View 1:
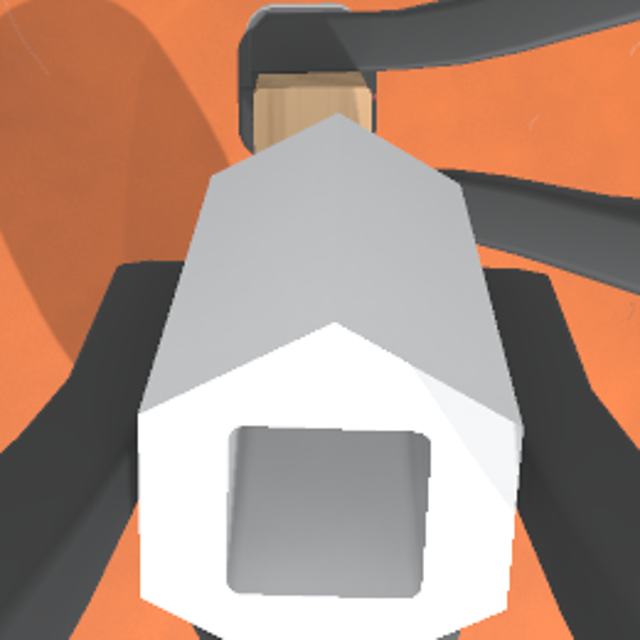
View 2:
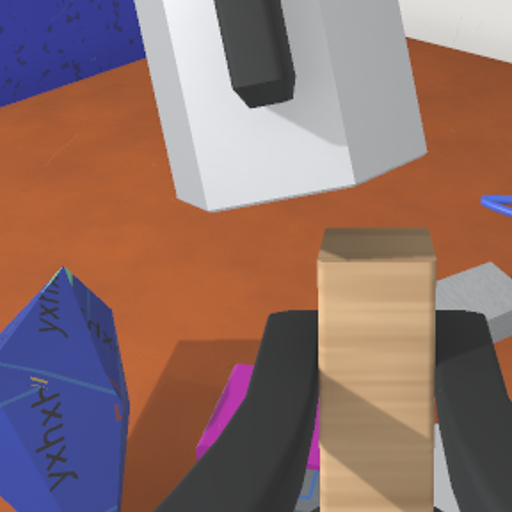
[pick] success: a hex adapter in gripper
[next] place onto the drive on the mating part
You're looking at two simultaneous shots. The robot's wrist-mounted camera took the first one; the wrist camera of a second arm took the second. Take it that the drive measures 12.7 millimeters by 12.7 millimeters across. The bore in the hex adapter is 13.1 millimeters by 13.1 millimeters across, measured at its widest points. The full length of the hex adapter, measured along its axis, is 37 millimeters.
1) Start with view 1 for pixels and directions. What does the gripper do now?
Tilt the hex adapter's back end 3.0 degrees right and 11.0 degrees toward the top of the picture, pivoting on its leading end. Turn it 2.4 degrees counterclockwise, as seen from its back end. Shift the hex adapter 1.9 mm left and 8.3 mm toward the top of the picture. Then push it straight on.
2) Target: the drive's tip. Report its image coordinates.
(313, 146)
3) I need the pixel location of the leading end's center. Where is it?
(333, 243)
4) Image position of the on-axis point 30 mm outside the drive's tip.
(321, 224)
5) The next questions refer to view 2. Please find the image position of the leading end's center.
(301, 177)
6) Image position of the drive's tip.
(376, 243)
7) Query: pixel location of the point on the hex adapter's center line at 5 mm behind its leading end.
(292, 133)
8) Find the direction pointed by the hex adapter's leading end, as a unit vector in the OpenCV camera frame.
[0.19, 0.98, 0.07]
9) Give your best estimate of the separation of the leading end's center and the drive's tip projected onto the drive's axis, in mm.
8.1 mm
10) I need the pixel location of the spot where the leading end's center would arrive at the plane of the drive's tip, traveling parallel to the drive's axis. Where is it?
(302, 248)
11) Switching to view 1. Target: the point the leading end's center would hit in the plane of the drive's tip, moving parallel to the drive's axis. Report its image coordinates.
(330, 221)
